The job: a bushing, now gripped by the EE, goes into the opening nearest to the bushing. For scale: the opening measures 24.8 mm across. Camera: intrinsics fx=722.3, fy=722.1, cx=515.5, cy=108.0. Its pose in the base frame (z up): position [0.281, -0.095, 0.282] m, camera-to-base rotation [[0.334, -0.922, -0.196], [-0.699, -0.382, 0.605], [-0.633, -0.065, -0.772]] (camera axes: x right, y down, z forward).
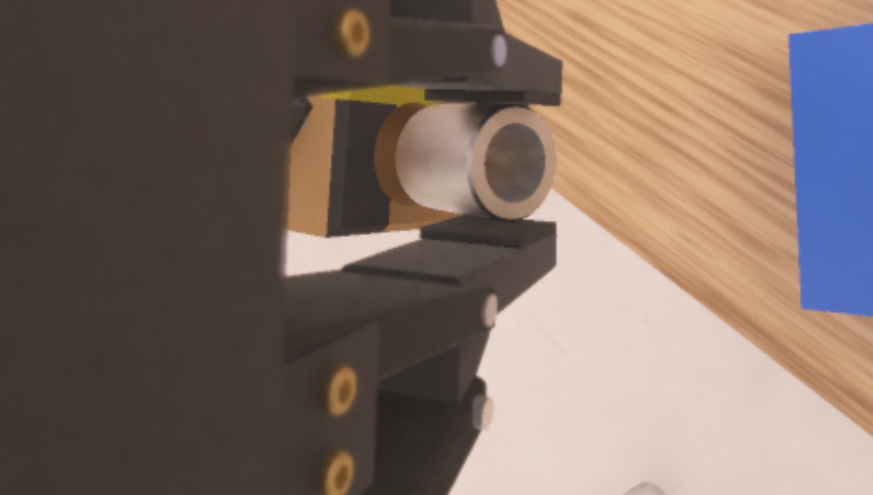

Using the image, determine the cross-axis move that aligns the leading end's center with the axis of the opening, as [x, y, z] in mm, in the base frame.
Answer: [-0.1, 0.1, -1.9]
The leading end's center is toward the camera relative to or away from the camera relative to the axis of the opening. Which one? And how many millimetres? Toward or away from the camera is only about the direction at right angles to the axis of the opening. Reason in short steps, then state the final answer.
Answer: Leading end at (440, 156), opening at (413, 154)
Gap along the axis ≈ 10.6 mm
Pushed straight in, it lands at (407, 153)
Its miss has a component of 5.7 px toward the camera
Scale that way ≈ 2.98 px/mm
Offset = 5.7 / 2.98 = 1.9 mm
=> Toward, 1.9 mm
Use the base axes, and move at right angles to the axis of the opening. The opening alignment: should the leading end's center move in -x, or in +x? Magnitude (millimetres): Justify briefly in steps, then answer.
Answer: Move down in the image ≈ -0.1 mm, along [-0.93, -0.37, 0.04]
Move away from the camera ≈ 1.9 mm, along [-0.06, 0.03, -1.00]
x: -0.1 × -0.93 + 1.9 × -0.06 = 0.0 mm
=> 0.0 mm
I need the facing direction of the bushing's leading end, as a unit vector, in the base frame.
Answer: [-0.37, 0.91, -0.18]
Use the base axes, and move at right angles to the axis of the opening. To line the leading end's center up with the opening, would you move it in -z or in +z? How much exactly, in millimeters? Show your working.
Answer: Move down in the image ≈ -0.1 mm, along [-0.93, -0.37, 0.04]
Move away from the camera ≈ 1.9 mm, along [-0.06, 0.03, -1.00]
z: -0.1 × 0.04 + 1.9 × -1.0 = -1.9 mm
=> -z, 1.9 mm
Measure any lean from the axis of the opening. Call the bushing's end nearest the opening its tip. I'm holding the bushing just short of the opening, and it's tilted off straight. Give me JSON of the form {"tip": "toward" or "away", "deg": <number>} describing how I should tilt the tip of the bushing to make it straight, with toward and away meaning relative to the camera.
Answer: {"tip": "toward", "deg": 13}
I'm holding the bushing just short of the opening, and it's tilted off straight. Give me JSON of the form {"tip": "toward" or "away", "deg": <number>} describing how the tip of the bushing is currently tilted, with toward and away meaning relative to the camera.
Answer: {"tip": "away", "deg": 13}
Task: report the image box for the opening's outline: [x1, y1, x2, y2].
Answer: [374, 102, 447, 205]
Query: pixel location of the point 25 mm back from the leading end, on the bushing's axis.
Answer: (511, 162)
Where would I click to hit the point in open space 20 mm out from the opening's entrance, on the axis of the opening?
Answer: (478, 159)
